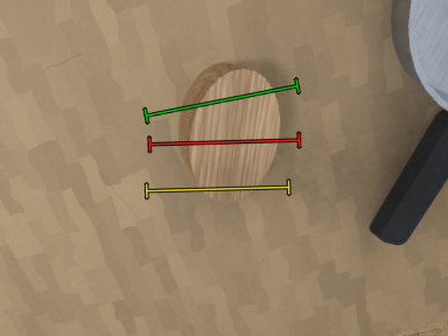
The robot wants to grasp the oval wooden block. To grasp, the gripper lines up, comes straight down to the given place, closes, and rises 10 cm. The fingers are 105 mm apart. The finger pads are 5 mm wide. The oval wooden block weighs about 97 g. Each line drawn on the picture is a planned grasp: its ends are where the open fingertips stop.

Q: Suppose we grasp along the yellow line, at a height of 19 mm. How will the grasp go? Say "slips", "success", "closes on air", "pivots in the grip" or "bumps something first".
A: slips
